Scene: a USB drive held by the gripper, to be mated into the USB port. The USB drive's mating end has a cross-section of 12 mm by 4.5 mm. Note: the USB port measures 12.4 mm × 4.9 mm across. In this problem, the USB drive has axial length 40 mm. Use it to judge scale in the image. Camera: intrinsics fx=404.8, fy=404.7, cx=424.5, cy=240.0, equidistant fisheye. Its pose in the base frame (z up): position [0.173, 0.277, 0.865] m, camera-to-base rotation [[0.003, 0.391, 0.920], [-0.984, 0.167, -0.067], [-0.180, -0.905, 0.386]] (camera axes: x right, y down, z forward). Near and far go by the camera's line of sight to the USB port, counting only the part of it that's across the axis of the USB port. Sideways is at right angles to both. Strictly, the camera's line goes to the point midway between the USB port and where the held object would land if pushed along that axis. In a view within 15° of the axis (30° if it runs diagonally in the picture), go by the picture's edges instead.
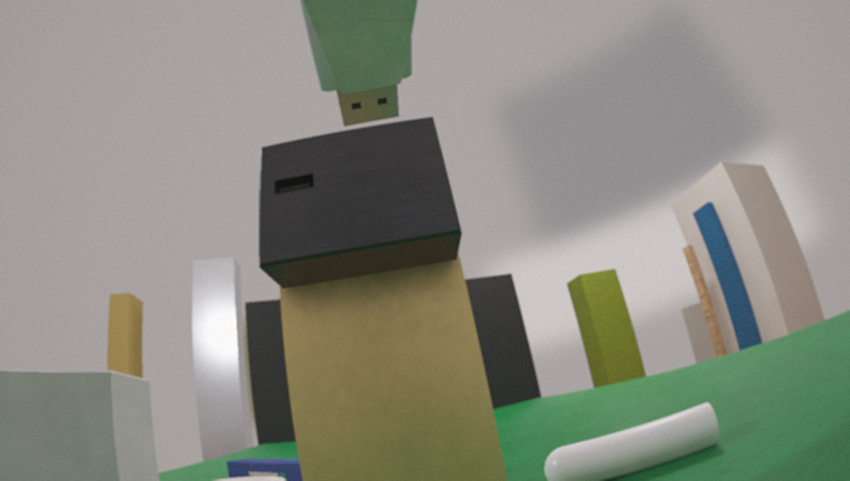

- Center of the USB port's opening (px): [294, 183]
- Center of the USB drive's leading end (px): [370, 115]
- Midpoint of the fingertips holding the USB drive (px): [362, 45]
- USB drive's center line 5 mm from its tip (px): [368, 98]
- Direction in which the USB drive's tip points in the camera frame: [-0.01, 0.44, 0.90]
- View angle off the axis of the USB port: 36°
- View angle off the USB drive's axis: 44°
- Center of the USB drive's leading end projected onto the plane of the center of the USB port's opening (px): [384, 194]
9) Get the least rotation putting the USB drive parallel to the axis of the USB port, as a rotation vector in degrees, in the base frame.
[0, -3, -1]
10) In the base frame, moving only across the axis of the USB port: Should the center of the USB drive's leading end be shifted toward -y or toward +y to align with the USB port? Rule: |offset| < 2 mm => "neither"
+y
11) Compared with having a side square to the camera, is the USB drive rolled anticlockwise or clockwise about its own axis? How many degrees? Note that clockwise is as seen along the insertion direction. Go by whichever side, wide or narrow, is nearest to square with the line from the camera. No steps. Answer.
Anticlockwise, 3°
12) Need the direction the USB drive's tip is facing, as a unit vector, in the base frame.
[1.00, 0.02, -0.05]
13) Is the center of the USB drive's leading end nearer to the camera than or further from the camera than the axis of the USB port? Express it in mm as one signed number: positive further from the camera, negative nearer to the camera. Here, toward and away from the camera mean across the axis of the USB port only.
-15
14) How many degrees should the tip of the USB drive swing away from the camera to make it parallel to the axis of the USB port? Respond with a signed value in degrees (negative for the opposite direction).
+3
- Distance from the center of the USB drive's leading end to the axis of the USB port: 28 mm
